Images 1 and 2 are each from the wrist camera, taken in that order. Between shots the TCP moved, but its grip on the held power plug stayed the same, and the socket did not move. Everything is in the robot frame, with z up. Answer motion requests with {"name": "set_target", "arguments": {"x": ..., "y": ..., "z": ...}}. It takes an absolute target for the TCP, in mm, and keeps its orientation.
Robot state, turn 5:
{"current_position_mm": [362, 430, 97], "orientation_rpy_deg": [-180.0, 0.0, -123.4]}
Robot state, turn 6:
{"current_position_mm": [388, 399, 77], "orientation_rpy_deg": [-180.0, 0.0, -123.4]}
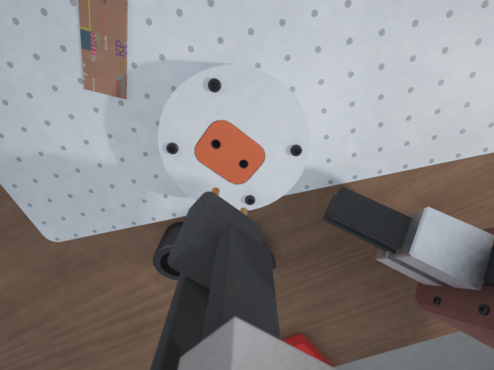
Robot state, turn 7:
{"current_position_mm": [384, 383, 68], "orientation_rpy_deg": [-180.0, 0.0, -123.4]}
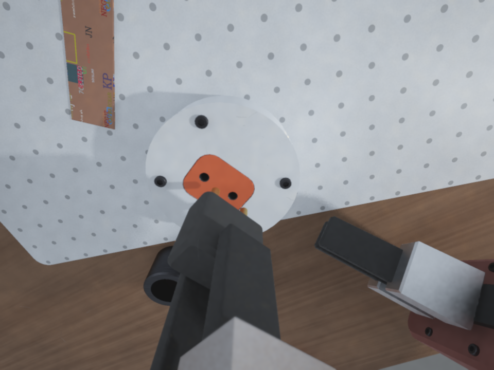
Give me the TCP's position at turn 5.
[362, 430, 97]

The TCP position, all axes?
[384, 383, 68]

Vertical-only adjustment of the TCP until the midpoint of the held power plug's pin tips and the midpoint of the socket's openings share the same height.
{"name": "set_target", "arguments": {"x": 384, "y": 383, "z": 62}}
